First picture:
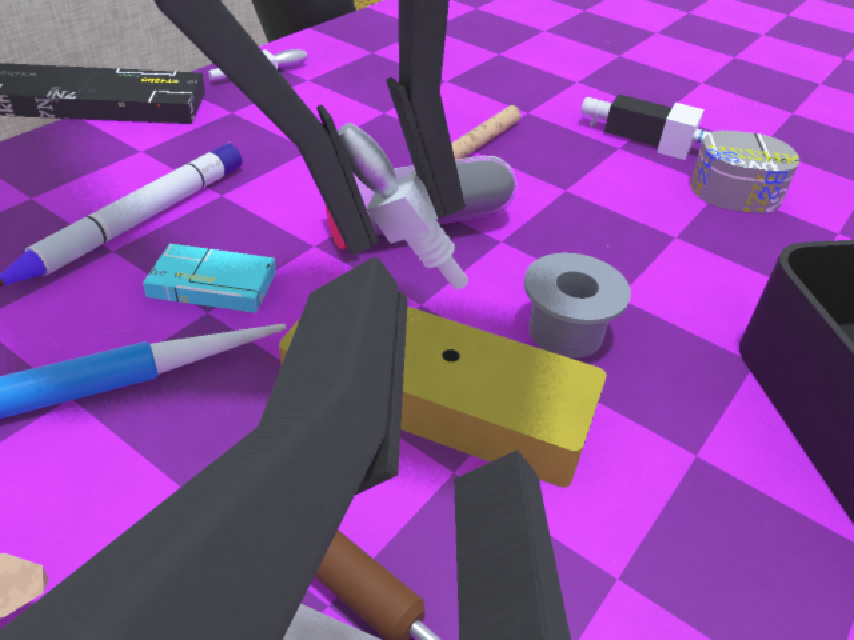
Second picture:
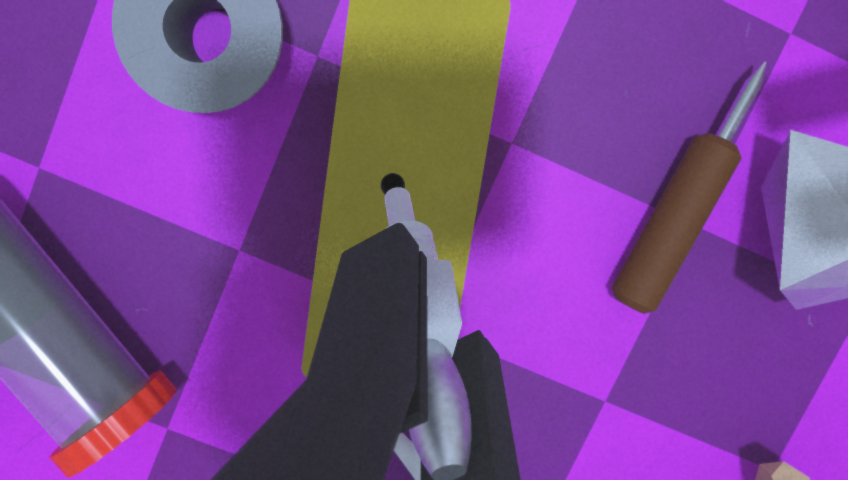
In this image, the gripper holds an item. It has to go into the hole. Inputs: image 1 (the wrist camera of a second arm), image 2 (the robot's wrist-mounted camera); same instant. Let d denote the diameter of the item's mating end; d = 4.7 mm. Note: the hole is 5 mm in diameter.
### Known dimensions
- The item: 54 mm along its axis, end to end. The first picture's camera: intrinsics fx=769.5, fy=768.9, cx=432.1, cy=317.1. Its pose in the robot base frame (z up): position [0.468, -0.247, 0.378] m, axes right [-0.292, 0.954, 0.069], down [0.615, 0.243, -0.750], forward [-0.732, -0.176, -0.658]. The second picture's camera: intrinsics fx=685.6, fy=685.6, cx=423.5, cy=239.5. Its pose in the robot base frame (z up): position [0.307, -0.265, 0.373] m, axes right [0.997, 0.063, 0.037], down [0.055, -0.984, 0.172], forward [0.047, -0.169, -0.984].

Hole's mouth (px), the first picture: [451, 355]
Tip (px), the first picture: [461, 283]
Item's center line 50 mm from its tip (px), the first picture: [352, 141]
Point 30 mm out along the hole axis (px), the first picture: [460, 276]
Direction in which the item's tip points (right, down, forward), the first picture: [0.53, 0.65, 0.55]
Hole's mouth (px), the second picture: [392, 185]
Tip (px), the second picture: [397, 196]
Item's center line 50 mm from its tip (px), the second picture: [444, 447]
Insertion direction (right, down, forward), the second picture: [-0.04, -0.17, 0.98]
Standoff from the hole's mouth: 28.4 mm
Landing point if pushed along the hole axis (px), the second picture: [397, 182]
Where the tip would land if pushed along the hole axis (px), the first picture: [452, 358]
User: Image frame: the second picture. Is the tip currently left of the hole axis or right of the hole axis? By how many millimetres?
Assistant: Right, 1.0 mm
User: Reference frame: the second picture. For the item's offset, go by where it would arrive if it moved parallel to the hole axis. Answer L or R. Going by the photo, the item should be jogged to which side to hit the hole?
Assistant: L
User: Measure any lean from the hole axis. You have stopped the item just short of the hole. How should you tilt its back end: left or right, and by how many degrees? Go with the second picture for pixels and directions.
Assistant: Left, 7°
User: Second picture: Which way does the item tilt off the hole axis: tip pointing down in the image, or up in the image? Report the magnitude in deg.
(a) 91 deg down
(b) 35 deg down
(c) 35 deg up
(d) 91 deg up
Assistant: c
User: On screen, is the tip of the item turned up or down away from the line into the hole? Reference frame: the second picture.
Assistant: up
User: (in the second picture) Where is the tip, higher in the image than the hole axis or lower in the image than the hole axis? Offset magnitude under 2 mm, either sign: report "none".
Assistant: none
